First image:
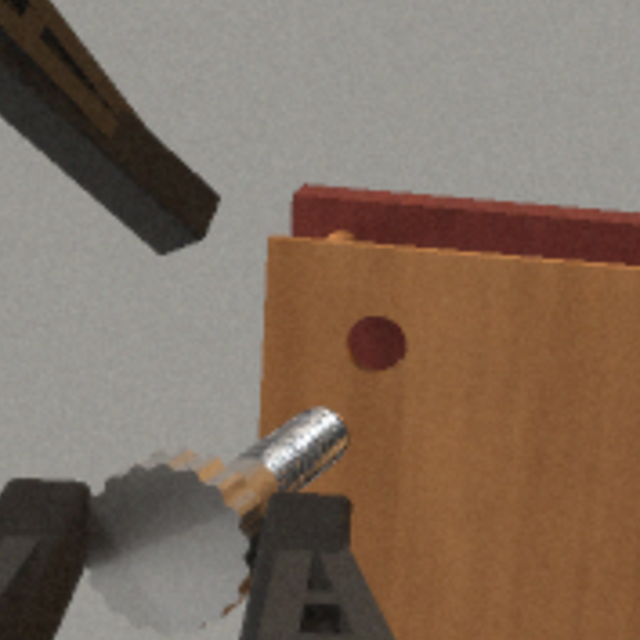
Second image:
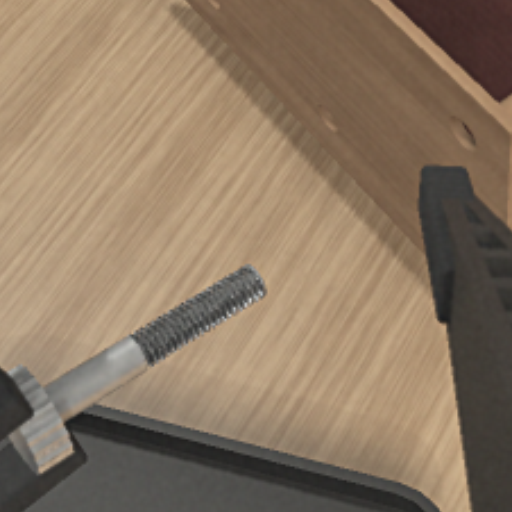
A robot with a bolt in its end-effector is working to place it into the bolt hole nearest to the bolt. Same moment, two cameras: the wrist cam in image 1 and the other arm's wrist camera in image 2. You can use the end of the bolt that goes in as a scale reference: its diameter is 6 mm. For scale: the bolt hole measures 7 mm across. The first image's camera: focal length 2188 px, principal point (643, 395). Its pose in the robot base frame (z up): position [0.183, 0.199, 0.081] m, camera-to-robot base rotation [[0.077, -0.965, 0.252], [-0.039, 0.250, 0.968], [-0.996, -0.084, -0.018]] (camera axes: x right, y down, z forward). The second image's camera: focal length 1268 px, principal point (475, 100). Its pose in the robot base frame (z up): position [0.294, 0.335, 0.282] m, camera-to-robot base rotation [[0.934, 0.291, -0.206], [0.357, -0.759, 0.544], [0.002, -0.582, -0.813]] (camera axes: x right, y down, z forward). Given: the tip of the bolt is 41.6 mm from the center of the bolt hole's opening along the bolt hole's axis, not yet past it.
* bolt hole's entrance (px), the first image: (376, 345)
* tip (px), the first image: (321, 435)
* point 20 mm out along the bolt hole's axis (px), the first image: (353, 385)
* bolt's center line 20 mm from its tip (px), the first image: (251, 486)
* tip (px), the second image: (256, 279)
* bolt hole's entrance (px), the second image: (462, 133)
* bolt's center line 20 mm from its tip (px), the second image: (142, 349)
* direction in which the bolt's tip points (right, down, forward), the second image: [0.74, -0.43, 0.52]
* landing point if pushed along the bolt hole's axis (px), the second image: (463, 133)
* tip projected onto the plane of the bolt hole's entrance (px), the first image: (373, 343)
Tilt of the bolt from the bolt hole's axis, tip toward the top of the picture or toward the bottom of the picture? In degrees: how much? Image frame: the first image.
down, 1.7°
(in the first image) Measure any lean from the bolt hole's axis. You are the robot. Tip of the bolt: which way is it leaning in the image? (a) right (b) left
a
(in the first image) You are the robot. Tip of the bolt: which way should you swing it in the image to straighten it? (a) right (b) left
b
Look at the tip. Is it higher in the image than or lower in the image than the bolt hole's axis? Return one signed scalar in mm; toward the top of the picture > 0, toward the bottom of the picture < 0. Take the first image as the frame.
0.2
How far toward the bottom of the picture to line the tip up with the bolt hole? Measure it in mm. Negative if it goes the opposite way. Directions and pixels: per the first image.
0.2
